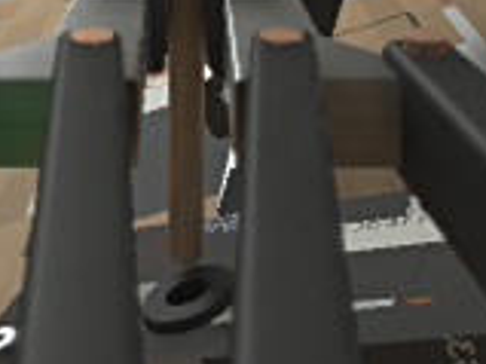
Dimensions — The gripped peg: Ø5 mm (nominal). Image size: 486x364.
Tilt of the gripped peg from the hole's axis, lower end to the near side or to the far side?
Far side
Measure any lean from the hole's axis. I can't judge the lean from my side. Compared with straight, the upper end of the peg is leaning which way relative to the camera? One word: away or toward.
toward
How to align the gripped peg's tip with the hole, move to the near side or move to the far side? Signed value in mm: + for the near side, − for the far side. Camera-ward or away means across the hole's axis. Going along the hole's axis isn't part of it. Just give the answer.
7.4
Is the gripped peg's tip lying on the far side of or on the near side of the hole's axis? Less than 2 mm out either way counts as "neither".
Far side
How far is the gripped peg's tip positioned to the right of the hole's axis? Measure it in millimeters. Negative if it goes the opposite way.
1.3
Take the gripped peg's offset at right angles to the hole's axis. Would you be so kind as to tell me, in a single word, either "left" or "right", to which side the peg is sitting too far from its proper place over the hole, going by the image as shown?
right
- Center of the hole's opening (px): [187, 291]
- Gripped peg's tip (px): [186, 259]
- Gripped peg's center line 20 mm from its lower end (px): [186, 118]
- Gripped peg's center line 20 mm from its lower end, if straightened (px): [143, 124]
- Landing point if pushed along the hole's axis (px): [187, 263]
